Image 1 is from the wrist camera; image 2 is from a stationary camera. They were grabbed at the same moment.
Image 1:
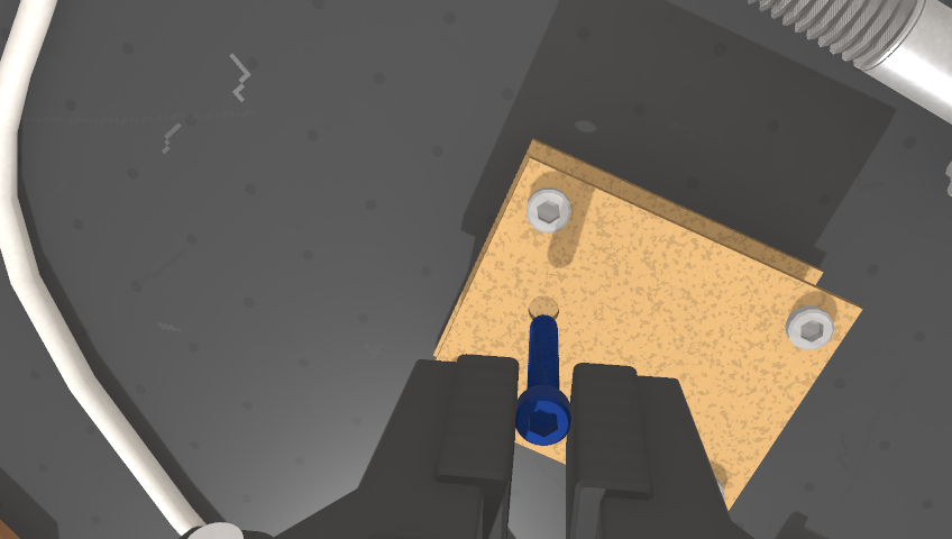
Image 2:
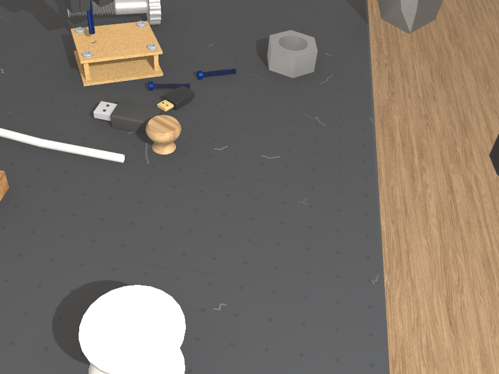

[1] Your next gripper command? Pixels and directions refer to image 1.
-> It's lined up and straight, so guide it straight in.
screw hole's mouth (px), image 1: [543, 310]
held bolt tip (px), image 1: [543, 326]
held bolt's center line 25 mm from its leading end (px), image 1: [543, 414]
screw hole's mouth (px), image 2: [92, 41]
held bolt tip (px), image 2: [92, 32]
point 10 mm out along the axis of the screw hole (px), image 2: [91, 27]
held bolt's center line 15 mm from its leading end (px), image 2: [89, 11]
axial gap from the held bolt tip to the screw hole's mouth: 6.2 mm
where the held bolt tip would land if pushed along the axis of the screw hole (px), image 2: [93, 41]
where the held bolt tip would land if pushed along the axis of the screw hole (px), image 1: [544, 311]

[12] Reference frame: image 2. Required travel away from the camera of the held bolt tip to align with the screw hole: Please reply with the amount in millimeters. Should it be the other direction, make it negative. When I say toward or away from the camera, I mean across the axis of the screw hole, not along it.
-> +0.1
